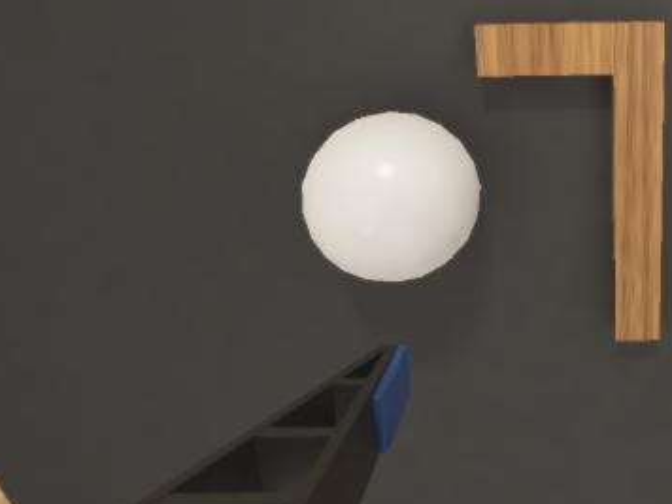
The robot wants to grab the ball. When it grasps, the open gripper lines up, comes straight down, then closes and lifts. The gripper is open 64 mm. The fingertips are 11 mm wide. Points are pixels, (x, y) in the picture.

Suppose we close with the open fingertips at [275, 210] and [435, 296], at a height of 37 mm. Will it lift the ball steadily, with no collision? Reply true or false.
false
